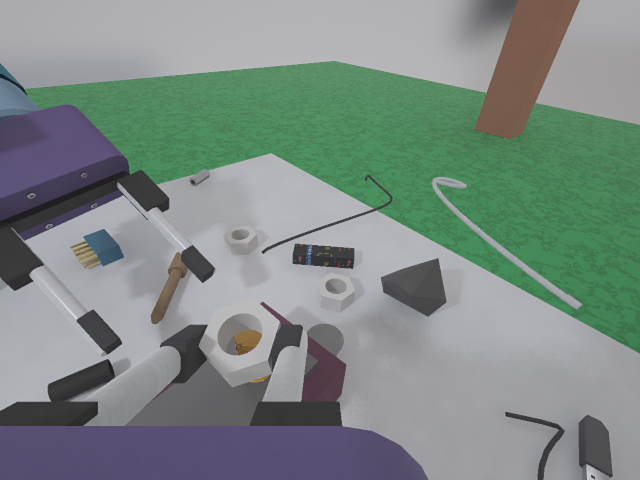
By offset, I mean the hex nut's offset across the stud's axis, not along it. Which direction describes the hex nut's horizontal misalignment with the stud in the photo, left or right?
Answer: Left
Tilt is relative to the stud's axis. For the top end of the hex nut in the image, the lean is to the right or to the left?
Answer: left
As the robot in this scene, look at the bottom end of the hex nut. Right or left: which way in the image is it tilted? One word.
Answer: right
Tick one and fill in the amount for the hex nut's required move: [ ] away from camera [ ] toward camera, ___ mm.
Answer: Away from camera, 15.1 mm
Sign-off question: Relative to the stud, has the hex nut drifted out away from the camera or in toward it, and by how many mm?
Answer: In toward the camera, 15.1 mm
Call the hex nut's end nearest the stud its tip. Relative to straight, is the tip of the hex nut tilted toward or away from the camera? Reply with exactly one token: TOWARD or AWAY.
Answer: AWAY
